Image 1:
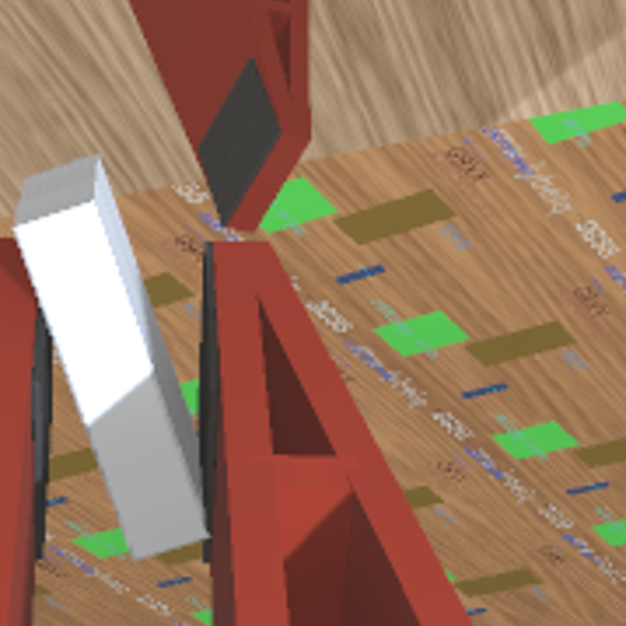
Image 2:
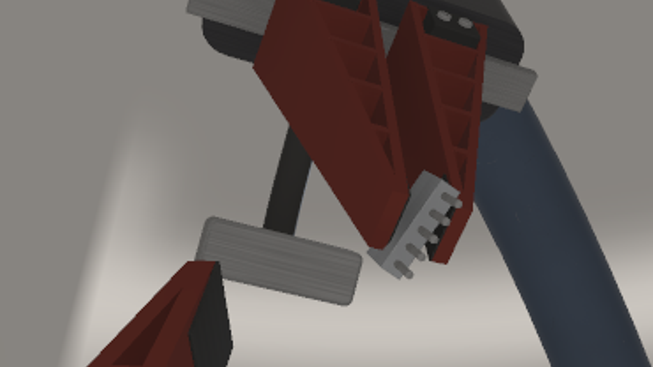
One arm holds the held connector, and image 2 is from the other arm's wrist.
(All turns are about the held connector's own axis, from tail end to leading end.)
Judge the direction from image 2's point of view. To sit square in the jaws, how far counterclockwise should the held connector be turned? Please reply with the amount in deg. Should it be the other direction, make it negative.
+20
